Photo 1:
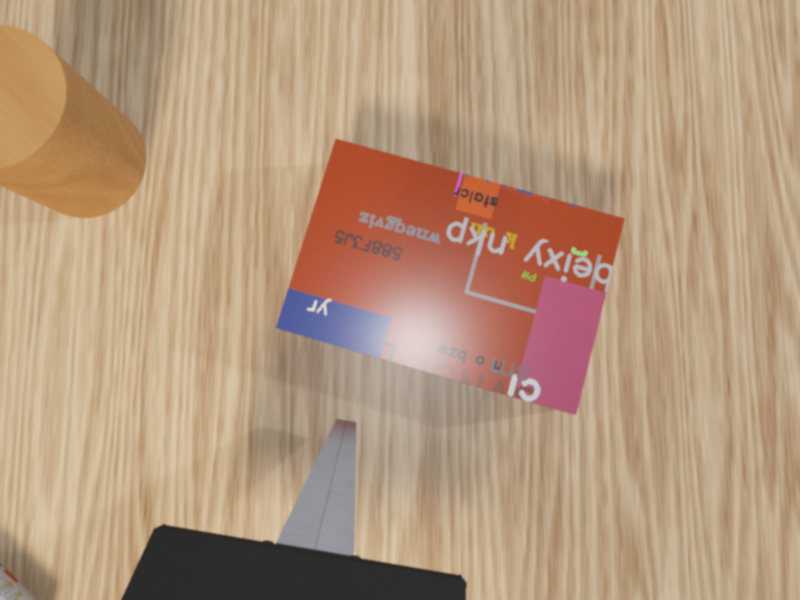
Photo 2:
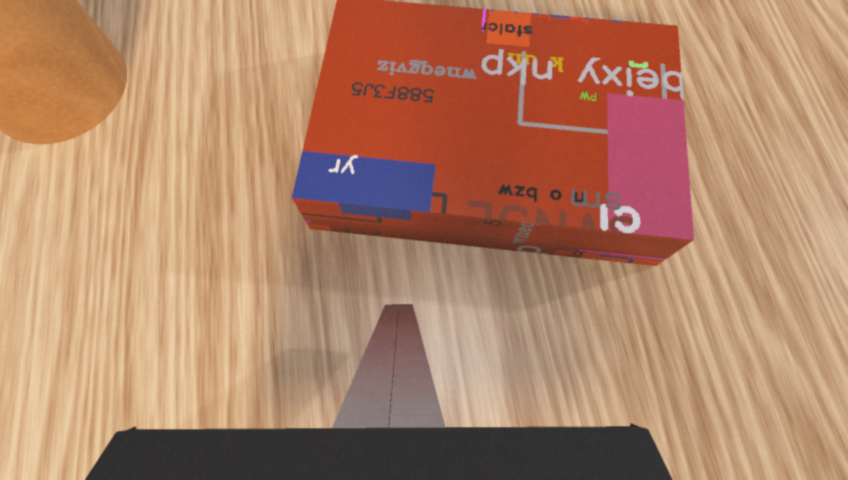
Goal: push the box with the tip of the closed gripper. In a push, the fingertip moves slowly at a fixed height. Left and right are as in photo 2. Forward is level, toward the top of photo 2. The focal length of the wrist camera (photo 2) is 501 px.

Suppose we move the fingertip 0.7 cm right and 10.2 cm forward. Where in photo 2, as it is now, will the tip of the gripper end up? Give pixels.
[418, 91]

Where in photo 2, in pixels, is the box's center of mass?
[492, 127]

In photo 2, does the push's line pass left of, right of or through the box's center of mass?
Left of it

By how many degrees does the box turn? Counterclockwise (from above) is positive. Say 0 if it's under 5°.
-32

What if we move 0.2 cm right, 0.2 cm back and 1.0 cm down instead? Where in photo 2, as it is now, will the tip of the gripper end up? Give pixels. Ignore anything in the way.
[405, 325]
